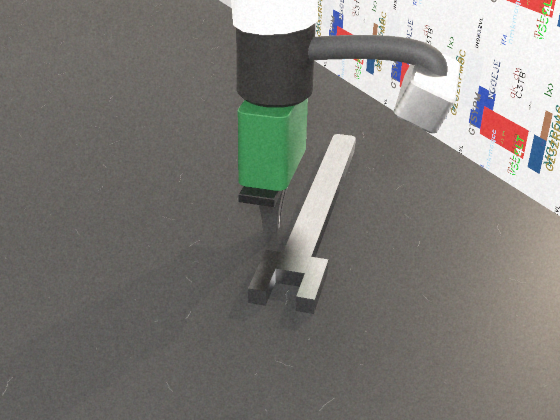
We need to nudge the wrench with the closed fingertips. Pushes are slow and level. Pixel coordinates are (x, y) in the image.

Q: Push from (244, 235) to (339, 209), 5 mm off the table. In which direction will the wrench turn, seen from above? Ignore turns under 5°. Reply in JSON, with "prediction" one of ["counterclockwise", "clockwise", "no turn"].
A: {"prediction": "no turn"}

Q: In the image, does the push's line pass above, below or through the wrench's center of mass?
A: Through it

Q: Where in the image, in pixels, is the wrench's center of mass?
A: (315, 215)

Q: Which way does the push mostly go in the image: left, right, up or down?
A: right
